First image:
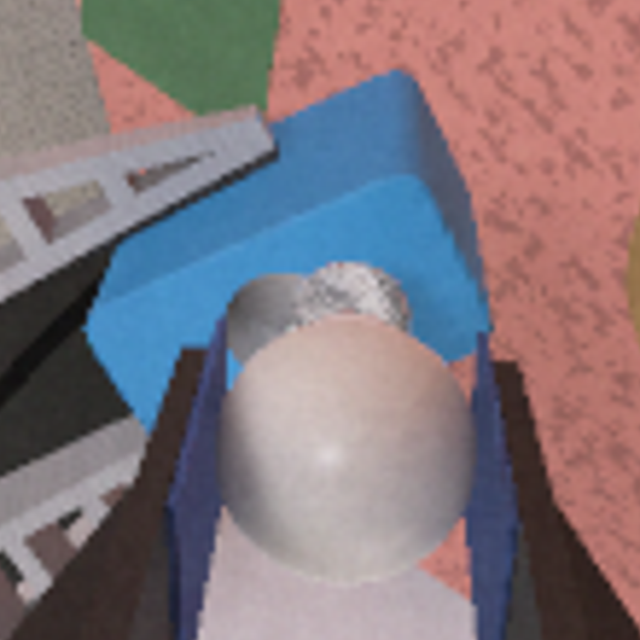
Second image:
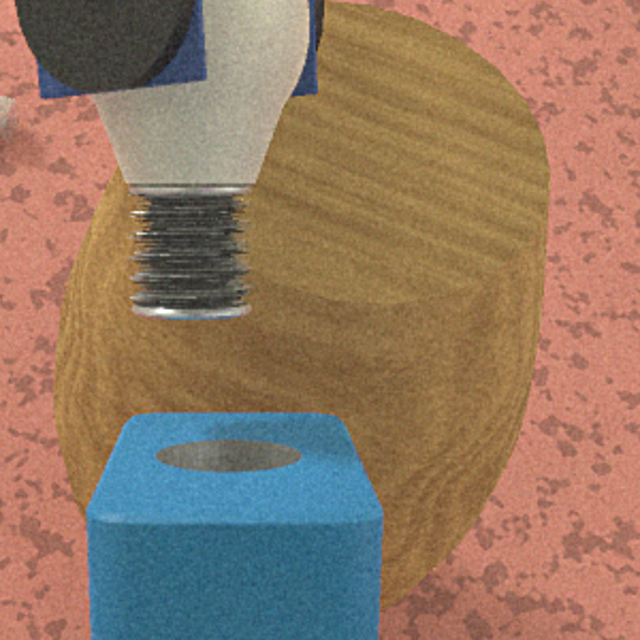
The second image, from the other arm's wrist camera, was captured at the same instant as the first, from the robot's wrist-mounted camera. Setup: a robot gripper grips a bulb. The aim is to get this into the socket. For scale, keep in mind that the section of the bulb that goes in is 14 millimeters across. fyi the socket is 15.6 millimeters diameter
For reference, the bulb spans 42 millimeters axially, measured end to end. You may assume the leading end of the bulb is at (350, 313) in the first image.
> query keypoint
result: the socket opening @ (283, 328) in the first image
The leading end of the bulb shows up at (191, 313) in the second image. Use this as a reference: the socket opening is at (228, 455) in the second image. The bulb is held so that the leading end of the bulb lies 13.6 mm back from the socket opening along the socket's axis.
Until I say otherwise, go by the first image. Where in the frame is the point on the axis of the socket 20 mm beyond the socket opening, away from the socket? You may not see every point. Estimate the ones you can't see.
(273, 407)

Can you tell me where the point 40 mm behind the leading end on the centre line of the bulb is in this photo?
(343, 512)

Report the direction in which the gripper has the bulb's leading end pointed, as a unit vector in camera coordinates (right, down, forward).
[0.01, -0.55, 0.83]

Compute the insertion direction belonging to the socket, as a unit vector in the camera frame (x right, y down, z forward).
[0.01, -0.55, 0.83]

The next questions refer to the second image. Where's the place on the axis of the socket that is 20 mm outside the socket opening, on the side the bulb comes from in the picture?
(228, 261)

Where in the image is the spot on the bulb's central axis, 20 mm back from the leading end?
(189, 125)

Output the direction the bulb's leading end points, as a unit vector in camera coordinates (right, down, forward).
[0.00, 0.96, 0.28]

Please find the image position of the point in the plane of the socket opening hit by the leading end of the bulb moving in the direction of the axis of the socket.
(193, 432)

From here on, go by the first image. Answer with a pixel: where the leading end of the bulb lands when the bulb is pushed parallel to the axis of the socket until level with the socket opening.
(352, 265)

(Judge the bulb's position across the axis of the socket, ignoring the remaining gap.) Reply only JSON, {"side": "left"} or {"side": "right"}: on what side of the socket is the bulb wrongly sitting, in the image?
{"side": "right"}

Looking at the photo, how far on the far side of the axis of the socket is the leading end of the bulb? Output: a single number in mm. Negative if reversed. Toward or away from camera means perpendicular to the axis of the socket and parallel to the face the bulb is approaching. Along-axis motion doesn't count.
-9.5

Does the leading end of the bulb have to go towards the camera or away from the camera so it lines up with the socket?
Away

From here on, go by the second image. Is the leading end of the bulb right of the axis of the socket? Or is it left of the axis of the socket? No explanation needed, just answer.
Left

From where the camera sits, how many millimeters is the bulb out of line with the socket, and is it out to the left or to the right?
3.9 mm, to the left
